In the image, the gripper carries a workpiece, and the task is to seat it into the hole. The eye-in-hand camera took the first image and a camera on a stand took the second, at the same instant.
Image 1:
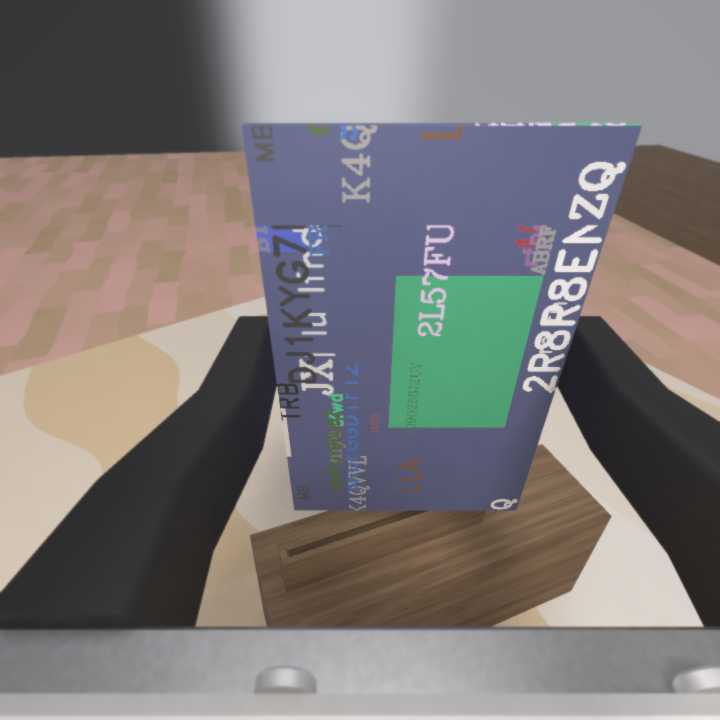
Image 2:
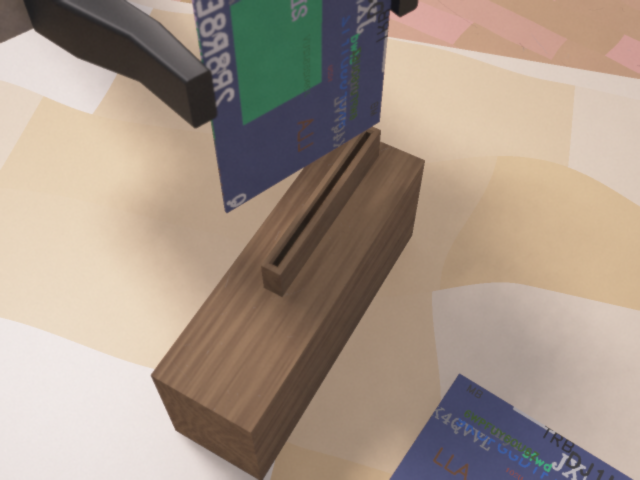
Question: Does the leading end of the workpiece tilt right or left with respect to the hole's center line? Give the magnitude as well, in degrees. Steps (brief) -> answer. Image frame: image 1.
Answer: Leading end at (405, 509)
50 mm back along its center line: (420, 341)
If it were straight, that would be at (427, 337)
The difference has a component of 6.5 px left
At about 5.54 px/mm, that's 6.5 / 5.54 = 1.2 mm
Its back end leans asin(1.2 / 50) = 1° that way, so its leading end points right
So: Right, 1°

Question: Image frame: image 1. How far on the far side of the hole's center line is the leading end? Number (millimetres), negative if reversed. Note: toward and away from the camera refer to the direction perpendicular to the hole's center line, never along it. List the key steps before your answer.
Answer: Image 1: leading end at (405, 509), hole at (389, 518)
Image 2: leading end at (305, 165), hole at (324, 193)
Let g be the gap along the axis, d the offset away from image 1's camera, and s the offset to the right in image 1
s ≈ 3.6 mm
In image 1 it looks 2.5 mm out along the axis: 0.59 g + 0.81 d - 0.02 s = 2.5
In image 2 it looks 7.9 mm out along the axis: 0.6 g - 0.7 d - 0.39 s = 7.9
Solving: g = 10.4 mm, d = -4.4 mm
So: -4.4

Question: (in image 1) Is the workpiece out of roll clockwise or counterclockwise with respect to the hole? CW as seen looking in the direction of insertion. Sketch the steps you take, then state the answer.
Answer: Across its leading end, its midline runs from (300, 509) to (509, 509)
Matched to the hole, that would run from (304, 545) to (493, 478)
So it's rolled about 22° clockwise
So: Clockwise

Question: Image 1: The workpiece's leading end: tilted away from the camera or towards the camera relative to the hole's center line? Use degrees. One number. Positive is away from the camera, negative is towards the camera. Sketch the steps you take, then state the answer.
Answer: If it were straight, the workpiece would be seen about 37° from end-on
It's seen about 36° from end-on
Its back end leans 37 - 36 = 1° towards the camera, so its leading end points away from the camera
So: 1
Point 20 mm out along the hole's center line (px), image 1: (395, 467)
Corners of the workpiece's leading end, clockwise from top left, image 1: (300, 507), (509, 507), (510, 511), (300, 511)
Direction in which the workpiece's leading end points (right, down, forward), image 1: [0.00, 0.80, 0.60]
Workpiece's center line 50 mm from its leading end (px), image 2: (303, 20)
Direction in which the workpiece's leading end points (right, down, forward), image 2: [0.01, 0.58, 0.82]
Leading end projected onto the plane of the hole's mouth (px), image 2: (306, 188)
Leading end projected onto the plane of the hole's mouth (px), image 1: (401, 534)

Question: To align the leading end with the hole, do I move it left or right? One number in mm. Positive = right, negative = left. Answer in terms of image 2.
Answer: 5.2

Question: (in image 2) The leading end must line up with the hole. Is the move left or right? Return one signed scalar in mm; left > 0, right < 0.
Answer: -5.2
